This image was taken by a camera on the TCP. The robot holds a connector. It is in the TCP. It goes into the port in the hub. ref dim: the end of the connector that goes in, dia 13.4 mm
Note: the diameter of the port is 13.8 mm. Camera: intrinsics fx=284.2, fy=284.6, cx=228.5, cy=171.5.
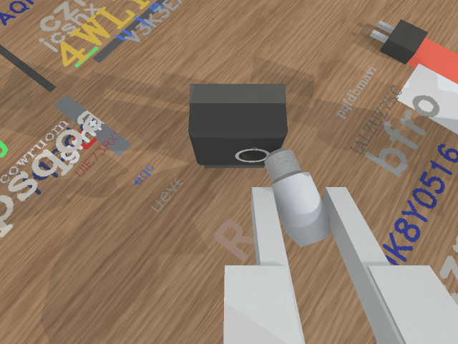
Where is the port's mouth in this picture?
(252, 155)
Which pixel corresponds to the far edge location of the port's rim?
(253, 160)
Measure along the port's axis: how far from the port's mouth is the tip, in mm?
3.1 mm
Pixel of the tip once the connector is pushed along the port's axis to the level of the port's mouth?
(276, 146)
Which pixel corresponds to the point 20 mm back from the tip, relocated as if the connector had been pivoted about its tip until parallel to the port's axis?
(279, 196)
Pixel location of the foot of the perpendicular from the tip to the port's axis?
(252, 161)
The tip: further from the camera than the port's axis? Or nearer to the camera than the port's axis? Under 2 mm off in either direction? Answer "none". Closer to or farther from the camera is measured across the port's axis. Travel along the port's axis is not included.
Nearer
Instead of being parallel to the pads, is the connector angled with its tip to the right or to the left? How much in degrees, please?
19° left
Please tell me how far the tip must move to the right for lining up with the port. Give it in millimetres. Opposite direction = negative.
-11.2
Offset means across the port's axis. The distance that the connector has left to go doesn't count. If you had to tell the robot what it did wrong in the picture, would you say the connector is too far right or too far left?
I'd say it's too far right.
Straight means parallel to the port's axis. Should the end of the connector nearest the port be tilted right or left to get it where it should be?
right
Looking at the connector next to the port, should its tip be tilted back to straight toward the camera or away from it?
Its tip should be tilted back away from the camera.
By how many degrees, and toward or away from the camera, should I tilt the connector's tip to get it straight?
4 degrees, away from the camera.
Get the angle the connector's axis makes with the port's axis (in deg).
19
